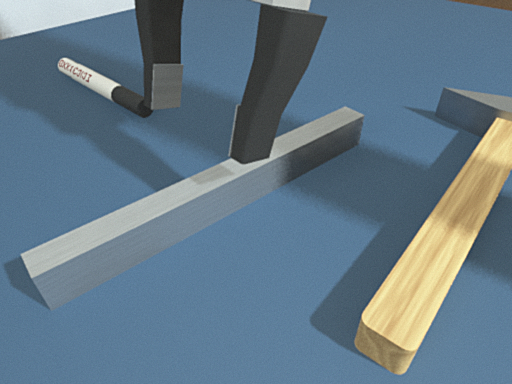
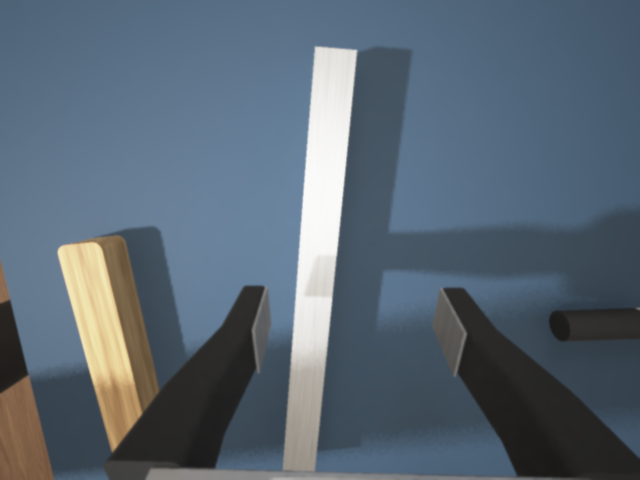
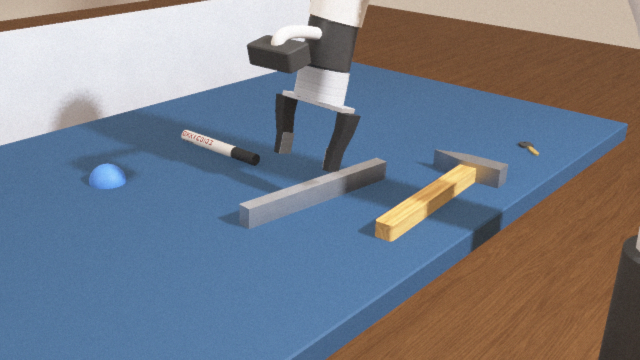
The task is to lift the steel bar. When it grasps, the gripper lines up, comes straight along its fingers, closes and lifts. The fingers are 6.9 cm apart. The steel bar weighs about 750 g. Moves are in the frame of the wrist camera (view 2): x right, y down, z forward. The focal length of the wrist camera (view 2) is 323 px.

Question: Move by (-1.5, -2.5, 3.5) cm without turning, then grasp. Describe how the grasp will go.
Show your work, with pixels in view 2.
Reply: Open fingertips: (252, 244) and (383, 245)
Their height above the table: 0.8 cm
Way in: clear.
The fingers overlap it by 2.0 cm from their tips.
Width at the pads: 1.9 cm
Once gripped, the pads press on it about 5° from head-on.
Weight: about 750 g
Center of mass: (315, 289)
The pads can hold that.
Answer: It's held firmly, and lifts cleanly.

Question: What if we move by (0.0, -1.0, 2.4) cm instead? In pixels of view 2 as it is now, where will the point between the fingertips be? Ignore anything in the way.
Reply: (347, 276)

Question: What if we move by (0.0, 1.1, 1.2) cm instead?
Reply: (348, 325)

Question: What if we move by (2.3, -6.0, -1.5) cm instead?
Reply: (418, 153)

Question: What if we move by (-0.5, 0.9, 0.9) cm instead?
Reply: (338, 323)

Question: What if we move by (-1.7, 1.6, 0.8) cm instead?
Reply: (311, 338)

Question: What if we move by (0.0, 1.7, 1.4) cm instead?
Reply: (349, 337)

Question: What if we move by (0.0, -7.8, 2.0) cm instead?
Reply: (348, 134)

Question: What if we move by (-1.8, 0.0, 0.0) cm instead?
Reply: (309, 306)
